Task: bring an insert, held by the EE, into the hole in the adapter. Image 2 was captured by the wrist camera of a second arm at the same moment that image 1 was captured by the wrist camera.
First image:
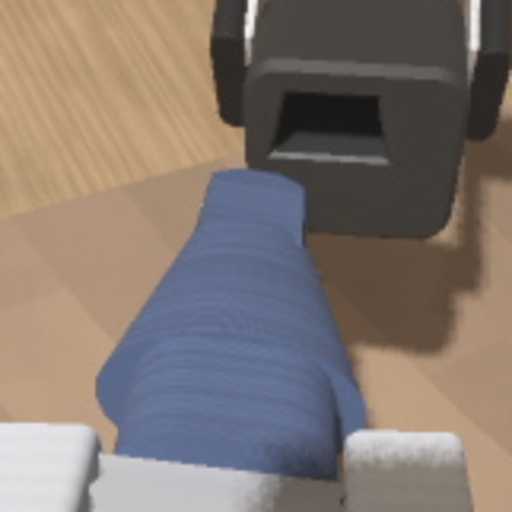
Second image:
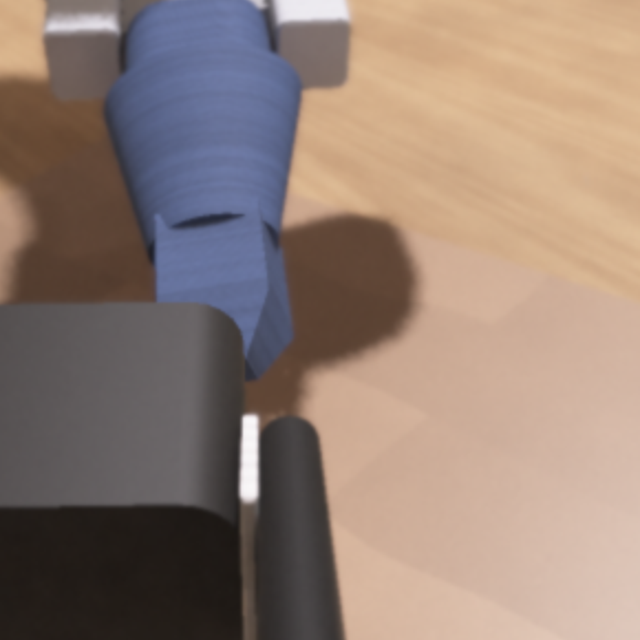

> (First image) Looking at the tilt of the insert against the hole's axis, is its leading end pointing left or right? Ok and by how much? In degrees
Left, 3 degrees

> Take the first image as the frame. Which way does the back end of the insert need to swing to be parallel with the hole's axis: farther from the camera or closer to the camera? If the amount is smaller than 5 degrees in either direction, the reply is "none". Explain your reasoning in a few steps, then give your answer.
If it were straight, the insert would be seen about 31° from end-on
It's seen about 24° from end-on
Its back end leans 31 - 24 = 7° closer to the camera, so its leading end points farther from the camera
Answer: Farther

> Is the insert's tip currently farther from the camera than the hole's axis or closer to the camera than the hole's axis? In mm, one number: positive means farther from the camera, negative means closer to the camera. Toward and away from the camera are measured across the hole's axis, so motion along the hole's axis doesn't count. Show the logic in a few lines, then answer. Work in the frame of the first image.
The first image: leading end at [257, 183], hole at [330, 128]
The second image: leading end at [222, 373], hole at [120, 364]
Let g be the gap along the axis, d the offset away from the first image's camera, and s the offset to the right in the first image
s ≈ -9.0 mm
In the first image it looks 8.5 mm out along the axis: 0.45 g + 0.89 d + 0.07 s = 8.5
In the second image it looks 0.6 mm out along the axis: 0.65 g - 0.71 d - 0.28 s = 0.6
Solving: g = 5.3 mm, d = 7.6 mm
Answer: 7.6

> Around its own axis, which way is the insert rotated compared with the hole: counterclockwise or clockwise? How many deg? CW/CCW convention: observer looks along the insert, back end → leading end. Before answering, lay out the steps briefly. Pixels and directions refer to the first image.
Across its leading end, its midline runs from [233, 179] to [281, 187]
Matched to the hole, that would run from [233, 182] to [282, 183]
So it's rolled about 8° clockwise
Answer: Clockwise, 8 degrees
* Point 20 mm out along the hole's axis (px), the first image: [320, 205]
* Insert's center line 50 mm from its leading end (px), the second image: [203, 113]
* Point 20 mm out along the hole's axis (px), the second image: [135, 252]
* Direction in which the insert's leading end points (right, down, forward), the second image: [0.08, 0.79, -0.61]
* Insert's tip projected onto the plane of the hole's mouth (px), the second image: [221, 406]
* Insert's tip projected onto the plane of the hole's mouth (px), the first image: [261, 163]

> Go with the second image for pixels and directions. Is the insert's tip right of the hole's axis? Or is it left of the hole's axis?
Right

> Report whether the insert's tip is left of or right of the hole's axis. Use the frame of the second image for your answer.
Right

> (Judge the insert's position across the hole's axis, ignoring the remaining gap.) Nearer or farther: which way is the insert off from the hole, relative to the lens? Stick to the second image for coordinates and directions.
Farther

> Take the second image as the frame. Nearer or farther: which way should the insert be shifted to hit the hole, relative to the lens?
Nearer
